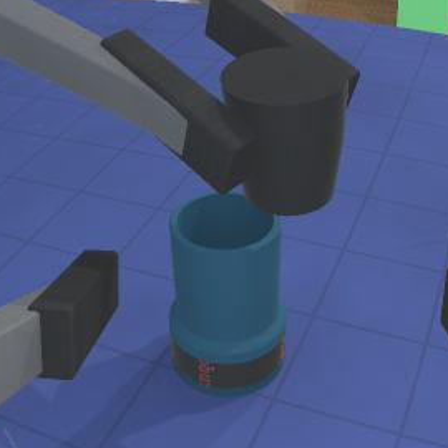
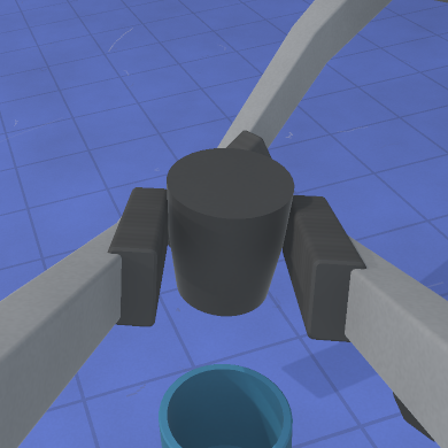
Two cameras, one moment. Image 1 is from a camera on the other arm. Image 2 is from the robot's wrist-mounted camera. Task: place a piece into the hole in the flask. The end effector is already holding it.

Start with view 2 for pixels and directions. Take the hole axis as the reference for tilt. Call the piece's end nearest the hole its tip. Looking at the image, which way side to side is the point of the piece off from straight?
Left

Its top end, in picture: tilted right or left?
right

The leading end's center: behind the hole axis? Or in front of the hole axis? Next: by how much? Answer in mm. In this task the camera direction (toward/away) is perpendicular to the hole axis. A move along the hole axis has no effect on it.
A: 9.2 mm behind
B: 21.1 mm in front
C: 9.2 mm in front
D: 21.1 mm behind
D

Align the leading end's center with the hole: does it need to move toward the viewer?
yes
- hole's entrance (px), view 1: x=225, y=219
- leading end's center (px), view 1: x=289, y=187
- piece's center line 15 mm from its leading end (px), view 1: x=286, y=130
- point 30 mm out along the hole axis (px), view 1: x=221, y=115
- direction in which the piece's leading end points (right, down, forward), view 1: [0.13, 0.76, 0.64]
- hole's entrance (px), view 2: x=224, y=414
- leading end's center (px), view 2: x=221, y=283
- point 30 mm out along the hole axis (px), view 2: x=220, y=315
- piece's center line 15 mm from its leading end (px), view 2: x=225, y=232
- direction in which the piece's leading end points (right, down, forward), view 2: [0.03, 0.83, 0.55]
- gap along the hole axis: 19.1 mm
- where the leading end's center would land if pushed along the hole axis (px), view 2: x=224, y=342
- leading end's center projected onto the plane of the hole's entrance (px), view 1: x=286, y=254

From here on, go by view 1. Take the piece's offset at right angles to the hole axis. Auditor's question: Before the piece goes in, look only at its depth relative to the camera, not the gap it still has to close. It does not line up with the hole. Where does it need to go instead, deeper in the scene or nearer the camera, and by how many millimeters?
Deeper in the scene, 14.4 mm

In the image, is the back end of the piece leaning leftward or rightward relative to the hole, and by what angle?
Leftward, 3°

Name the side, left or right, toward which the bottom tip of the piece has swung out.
right
